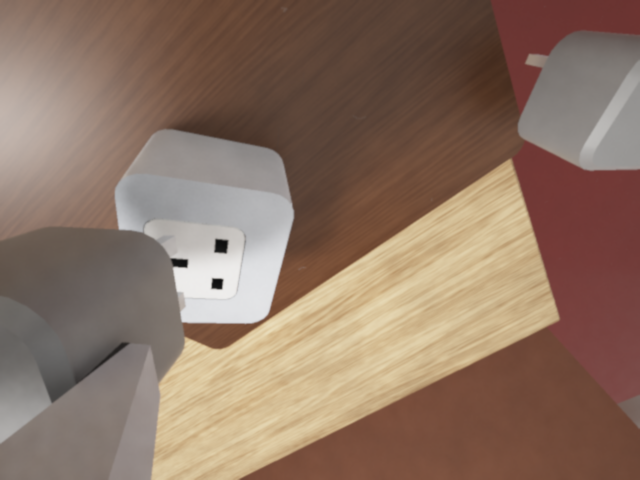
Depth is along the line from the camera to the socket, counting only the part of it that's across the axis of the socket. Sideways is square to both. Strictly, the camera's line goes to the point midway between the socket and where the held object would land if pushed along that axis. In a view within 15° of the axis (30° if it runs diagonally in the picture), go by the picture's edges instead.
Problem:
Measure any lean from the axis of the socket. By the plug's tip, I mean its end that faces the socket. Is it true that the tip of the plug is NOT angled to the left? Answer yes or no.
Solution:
yes

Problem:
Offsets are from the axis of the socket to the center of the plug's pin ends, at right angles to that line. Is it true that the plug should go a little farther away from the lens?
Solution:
Yes

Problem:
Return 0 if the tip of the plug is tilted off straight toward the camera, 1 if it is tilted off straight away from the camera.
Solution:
1

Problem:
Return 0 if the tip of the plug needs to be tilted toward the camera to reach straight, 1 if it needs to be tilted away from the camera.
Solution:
0

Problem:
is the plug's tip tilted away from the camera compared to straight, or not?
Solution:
yes

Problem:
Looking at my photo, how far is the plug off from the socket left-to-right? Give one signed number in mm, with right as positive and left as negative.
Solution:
-15 mm

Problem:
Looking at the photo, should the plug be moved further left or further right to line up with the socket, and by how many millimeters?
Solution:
Further right, 15 mm

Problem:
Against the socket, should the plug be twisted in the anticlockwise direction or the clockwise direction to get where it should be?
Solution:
clockwise

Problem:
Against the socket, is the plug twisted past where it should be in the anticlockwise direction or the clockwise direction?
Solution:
anticlockwise
